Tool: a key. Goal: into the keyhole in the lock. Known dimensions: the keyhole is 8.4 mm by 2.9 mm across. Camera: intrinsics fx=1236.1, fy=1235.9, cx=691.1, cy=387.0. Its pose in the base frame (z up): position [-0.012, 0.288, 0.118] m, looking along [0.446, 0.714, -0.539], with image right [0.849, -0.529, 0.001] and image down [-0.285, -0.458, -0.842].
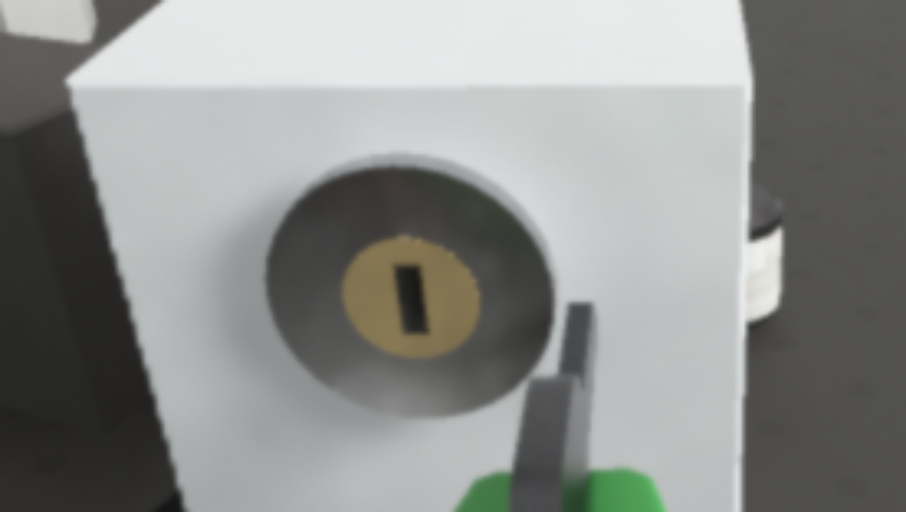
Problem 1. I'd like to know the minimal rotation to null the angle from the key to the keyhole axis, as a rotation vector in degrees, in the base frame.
[0, 0, 0]
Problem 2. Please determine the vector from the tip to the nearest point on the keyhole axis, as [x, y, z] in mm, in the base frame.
[-15.4, 9.3, 2.1]
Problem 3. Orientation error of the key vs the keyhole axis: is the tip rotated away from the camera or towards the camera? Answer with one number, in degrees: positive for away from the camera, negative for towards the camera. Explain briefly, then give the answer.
Tip at (584, 322)
30 mm back along its center line: (563, 499)
If it were straight, that would be at (563, 499)
The difference has a component of 0.0 px away from the camera
At about 9.5 px/mm, that's 0.0 / 9.5 = 0.0 mm
Its tail end leans asin(0.0 / 30) = 0° that way
So: 0
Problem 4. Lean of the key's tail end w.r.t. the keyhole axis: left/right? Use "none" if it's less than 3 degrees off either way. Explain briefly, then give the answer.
Tip at (584, 322)
30 mm back along its center line: (563, 499)
If it were straight, that would be at (563, 499)
The difference has a component of 0.0 px right
At about 11.91 px/mm, that's 0.0 / 11.91 = 0.0 mm
Its tail end leans asin(0.0 / 30) = 0° that way
So: none
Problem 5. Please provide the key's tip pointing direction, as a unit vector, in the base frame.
[0.52, 0.86, 0.00]
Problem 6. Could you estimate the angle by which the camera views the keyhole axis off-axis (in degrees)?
31 degrees
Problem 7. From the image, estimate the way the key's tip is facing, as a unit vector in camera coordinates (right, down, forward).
[-0.01, -0.54, 0.84]
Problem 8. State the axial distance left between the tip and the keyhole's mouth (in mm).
1.2 mm
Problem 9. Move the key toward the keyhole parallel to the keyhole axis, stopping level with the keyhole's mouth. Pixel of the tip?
(585, 316)
